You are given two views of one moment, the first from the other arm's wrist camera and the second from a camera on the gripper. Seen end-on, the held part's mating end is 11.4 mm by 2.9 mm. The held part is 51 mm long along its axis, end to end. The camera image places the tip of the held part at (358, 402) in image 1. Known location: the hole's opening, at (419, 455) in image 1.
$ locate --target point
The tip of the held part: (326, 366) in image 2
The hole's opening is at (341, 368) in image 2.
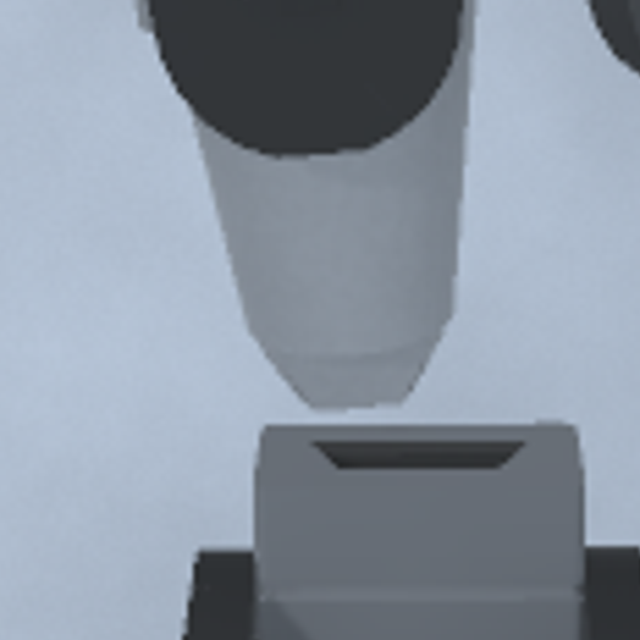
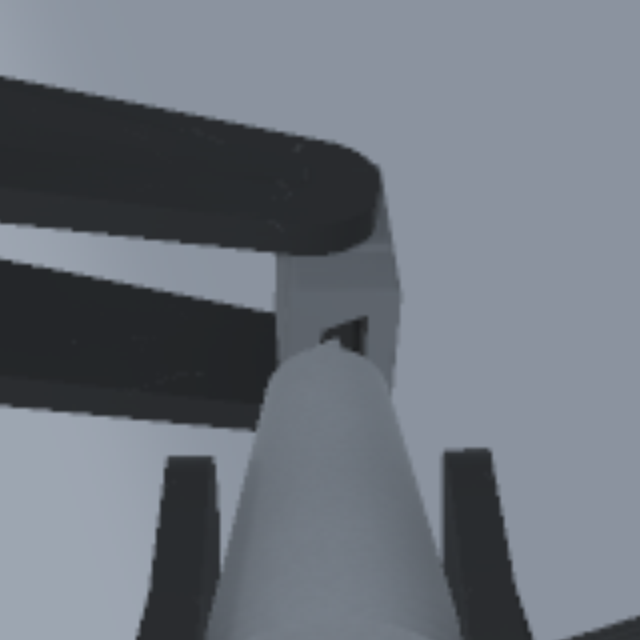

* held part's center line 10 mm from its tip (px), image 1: (344, 251)
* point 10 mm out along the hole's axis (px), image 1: (418, 305)
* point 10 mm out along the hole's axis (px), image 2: (349, 431)
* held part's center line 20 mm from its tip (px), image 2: (329, 490)
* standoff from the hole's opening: 0.0043 m
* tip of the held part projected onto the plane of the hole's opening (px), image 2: (323, 340)
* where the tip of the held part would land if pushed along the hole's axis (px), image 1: (359, 467)
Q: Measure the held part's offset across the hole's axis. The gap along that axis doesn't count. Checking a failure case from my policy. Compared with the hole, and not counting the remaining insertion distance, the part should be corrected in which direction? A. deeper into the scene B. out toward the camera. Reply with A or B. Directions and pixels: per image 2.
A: A
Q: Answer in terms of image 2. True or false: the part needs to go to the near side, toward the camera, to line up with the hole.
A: False
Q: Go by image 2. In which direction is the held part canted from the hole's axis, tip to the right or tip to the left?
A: right
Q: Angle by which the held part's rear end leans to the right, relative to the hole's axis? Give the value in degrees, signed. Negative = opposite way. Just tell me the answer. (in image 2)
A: -2.8
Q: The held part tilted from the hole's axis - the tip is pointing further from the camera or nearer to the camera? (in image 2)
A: further
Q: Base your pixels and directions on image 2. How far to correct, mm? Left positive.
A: -1.5 mm
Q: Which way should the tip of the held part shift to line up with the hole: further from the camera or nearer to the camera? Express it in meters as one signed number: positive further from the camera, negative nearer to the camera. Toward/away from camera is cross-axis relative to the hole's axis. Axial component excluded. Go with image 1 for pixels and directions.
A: 0.0020
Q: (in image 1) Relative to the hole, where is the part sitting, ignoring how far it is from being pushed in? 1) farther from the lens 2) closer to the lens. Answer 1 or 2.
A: 2
